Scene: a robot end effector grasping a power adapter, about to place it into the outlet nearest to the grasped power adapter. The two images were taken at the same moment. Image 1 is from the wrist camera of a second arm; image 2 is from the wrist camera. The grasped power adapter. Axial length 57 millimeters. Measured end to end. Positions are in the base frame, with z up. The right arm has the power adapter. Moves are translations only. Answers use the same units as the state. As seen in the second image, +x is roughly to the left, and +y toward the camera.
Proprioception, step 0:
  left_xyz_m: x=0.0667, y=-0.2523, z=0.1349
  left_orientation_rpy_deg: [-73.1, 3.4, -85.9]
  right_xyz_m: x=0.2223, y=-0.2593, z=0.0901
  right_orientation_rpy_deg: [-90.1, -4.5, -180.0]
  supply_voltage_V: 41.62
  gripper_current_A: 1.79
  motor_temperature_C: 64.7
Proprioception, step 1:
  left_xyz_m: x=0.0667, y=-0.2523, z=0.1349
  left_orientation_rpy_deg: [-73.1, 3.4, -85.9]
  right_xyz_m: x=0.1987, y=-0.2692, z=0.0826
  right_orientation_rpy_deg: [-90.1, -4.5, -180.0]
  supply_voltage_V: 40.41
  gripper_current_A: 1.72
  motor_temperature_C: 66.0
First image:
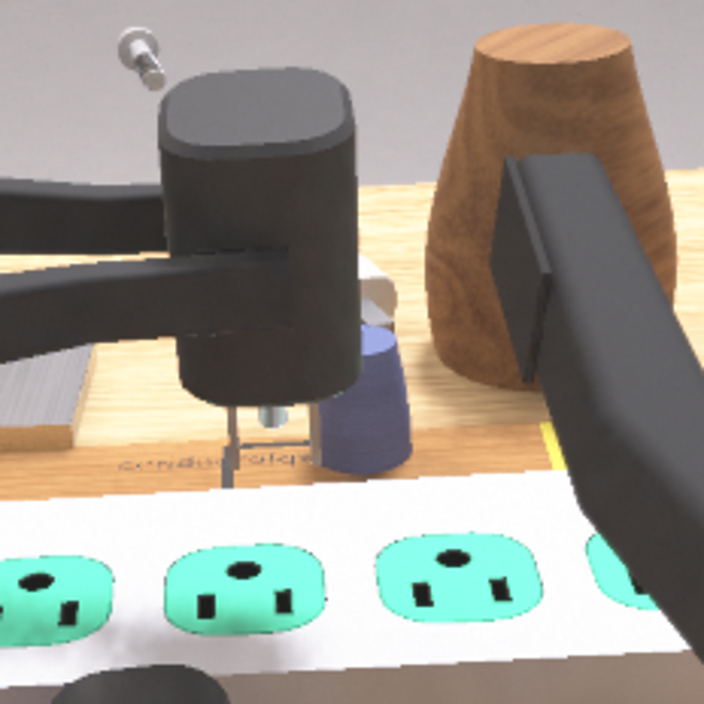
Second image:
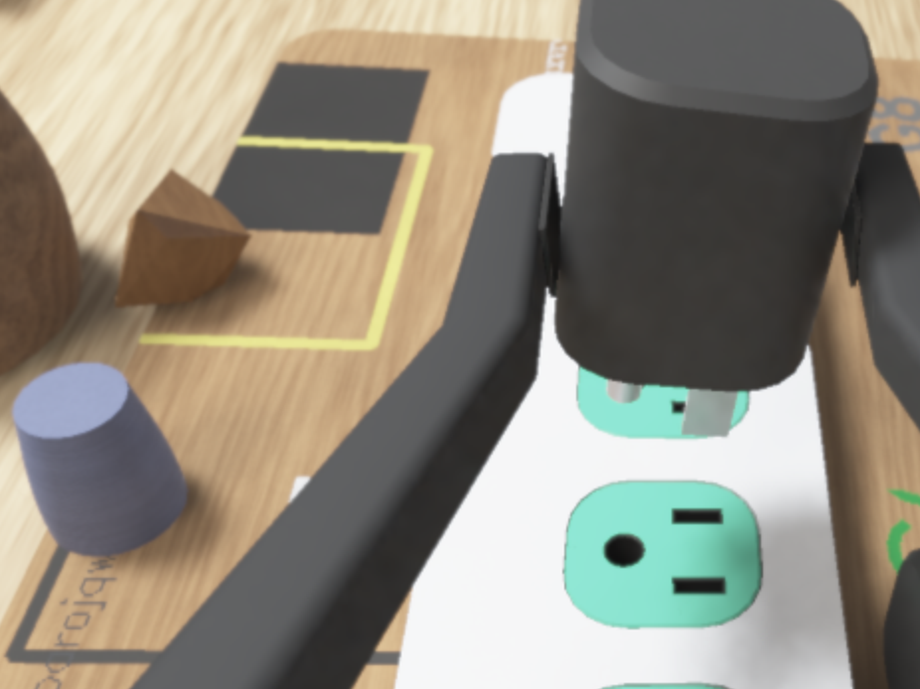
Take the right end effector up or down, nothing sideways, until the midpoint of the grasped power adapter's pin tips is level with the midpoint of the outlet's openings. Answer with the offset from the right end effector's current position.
x=0.0000, y=0.0000, z=-0.0265

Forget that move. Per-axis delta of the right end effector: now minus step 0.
x=-0.0236, y=-0.0099, z=-0.0075
